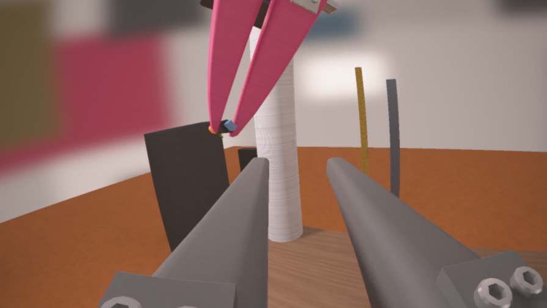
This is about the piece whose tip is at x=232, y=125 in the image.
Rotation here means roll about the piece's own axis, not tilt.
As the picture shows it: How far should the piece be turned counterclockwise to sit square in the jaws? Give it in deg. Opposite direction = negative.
30
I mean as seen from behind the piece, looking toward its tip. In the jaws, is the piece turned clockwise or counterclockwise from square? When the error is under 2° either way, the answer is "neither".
Counterclockwise
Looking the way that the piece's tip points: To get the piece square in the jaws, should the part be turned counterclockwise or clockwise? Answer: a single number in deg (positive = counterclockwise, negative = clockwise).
-30
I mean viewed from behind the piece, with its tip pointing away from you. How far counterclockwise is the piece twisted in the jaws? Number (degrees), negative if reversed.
30
